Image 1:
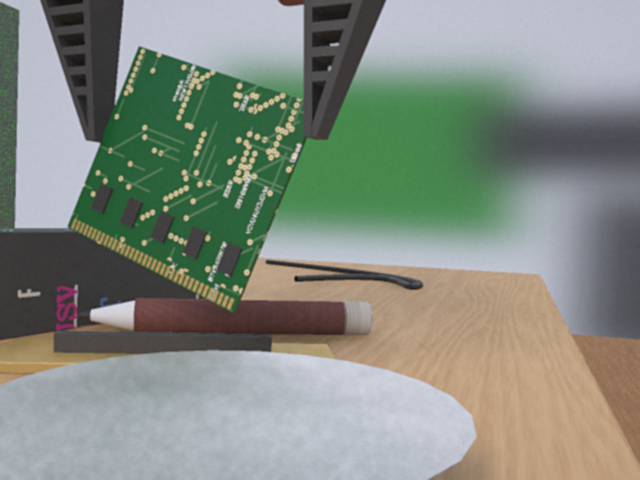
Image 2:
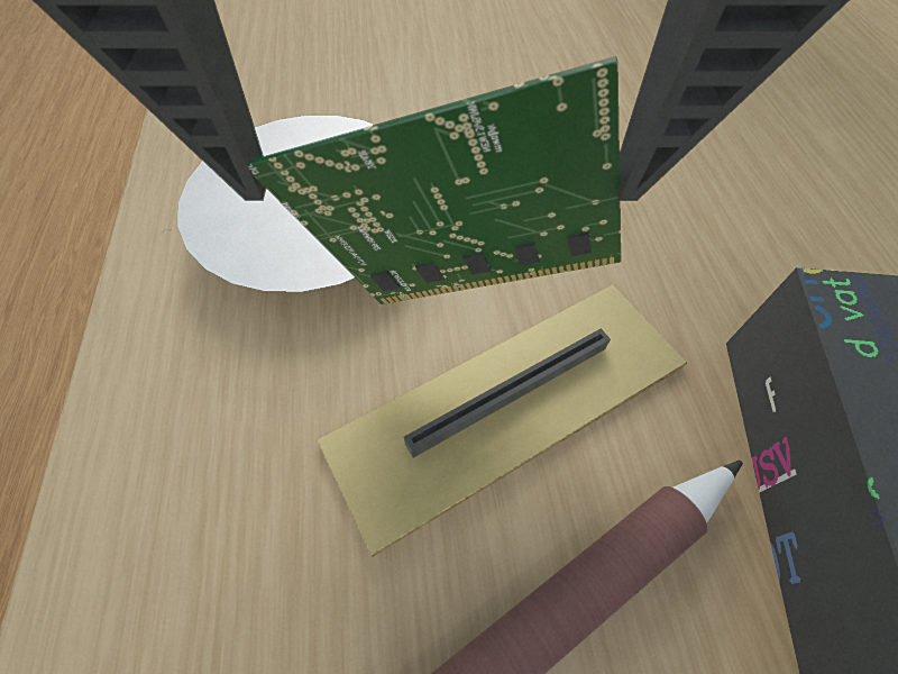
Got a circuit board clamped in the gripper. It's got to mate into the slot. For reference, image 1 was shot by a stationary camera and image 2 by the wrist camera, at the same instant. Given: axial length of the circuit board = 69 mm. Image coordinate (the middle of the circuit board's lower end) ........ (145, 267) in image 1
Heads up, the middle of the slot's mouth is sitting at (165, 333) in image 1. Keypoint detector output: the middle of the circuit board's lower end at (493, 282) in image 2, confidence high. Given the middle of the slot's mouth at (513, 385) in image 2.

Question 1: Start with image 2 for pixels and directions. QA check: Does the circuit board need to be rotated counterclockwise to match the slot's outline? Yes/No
Yes
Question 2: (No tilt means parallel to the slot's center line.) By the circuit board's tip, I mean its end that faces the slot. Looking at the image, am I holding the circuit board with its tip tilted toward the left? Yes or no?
No
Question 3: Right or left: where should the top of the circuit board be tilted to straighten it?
right
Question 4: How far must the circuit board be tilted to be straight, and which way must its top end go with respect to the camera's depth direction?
13 degrees, top end away from the camera
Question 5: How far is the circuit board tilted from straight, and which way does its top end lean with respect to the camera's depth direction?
13 degrees, top end toward the camera
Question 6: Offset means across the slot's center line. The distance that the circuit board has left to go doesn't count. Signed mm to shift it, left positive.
-12 mm
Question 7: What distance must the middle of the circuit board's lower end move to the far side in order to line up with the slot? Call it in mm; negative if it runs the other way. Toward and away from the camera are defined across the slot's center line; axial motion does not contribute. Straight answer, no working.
-19
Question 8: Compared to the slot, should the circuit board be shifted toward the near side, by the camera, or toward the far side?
Toward the near side, 19 mm.
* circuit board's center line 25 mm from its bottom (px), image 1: (173, 197)
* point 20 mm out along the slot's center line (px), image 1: (167, 279)
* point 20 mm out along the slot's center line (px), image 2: (521, 355)
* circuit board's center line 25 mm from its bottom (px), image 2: (471, 239)
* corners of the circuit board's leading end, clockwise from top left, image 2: (385, 299), (614, 258), (615, 263), (385, 304)
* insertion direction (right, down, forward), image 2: [0.00, 0.53, 0.85]
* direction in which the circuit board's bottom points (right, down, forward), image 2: [0.31, 0.38, 0.87]
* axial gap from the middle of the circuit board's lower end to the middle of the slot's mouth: 26 mm
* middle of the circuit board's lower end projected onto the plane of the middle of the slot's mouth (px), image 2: (486, 328)
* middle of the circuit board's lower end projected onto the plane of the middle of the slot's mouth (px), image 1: (143, 346)
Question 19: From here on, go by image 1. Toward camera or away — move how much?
22 mm away from the camera.
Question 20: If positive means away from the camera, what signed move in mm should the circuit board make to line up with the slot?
+22 mm
